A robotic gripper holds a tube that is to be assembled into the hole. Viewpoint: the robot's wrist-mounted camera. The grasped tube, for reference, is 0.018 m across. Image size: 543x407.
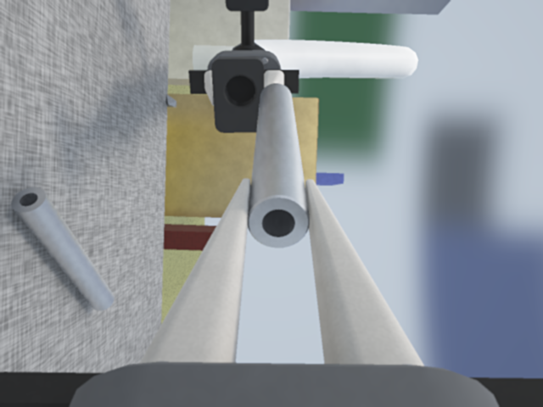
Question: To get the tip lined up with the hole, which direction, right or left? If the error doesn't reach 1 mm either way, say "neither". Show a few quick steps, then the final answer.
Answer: Tip at (275, 99), hole at (240, 91)
Gap along the axis ≈ 27.3 mm
Pushed straight in, it lands at (274, 90)
Its miss has a component of 34.2 px right
Scale that way ≈ 1.6 px/mm
Offset = 34.2 / 1.6 = 21.4 mm
Answer: left
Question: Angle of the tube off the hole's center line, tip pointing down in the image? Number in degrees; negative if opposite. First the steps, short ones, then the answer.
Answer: Tip at (275, 99)
50 mm back along its center line: (276, 128)
If it were straight, that would be at (279, 120)
The difference has a component of 8.6 px down in the image
At about 2.16 px/mm, that's 8.6 / 2.16 = 4.0 mm
Its rear end leans asin(4.0 / 50) = 5° that way, so its tip points up in the image
Answer: -5
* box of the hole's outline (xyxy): [225, 76, 255, 106]
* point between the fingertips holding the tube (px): (277, 186)
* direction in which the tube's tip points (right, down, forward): [0.00, -0.50, 0.87]
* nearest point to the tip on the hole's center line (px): (238, 100)
